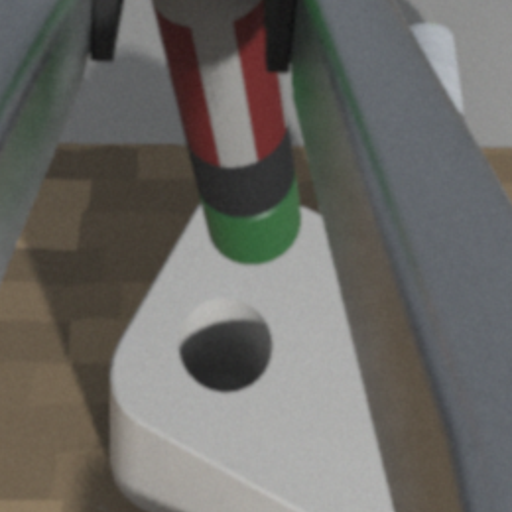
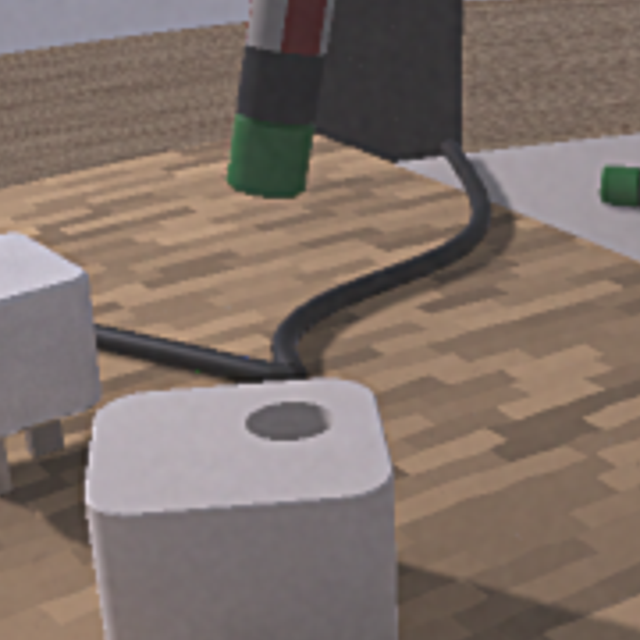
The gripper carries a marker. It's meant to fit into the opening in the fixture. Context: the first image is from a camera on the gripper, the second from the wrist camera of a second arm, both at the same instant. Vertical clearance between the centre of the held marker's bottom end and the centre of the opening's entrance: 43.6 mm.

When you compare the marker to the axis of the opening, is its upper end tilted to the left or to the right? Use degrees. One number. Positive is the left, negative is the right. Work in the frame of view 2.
-10

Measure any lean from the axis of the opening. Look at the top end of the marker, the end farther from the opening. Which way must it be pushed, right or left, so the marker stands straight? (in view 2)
Left

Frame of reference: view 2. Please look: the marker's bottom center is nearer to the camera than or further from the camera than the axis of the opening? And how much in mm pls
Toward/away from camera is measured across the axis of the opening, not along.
1.2 mm further

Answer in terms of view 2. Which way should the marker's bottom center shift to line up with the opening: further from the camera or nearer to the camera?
Nearer

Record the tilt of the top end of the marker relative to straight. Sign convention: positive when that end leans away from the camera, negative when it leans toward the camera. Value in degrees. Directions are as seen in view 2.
4°
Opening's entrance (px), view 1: (225, 343)
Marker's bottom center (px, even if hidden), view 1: (254, 224)
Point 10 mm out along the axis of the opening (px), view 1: (229, 316)
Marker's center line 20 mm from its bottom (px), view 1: (239, 144)
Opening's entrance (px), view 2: (289, 420)
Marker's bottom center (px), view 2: (265, 190)
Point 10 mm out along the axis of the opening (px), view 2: (287, 370)
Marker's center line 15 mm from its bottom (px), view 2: (277, 105)
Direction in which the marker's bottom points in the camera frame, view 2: [-0.18, 0.89, 0.42]
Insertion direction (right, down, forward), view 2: [-0.01, 0.86, 0.52]
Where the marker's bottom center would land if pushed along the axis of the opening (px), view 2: (277, 418)
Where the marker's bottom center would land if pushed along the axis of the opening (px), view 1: (233, 356)

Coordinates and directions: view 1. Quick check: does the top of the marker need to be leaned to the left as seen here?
No.

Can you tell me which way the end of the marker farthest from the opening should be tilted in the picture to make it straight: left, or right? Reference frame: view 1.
Right
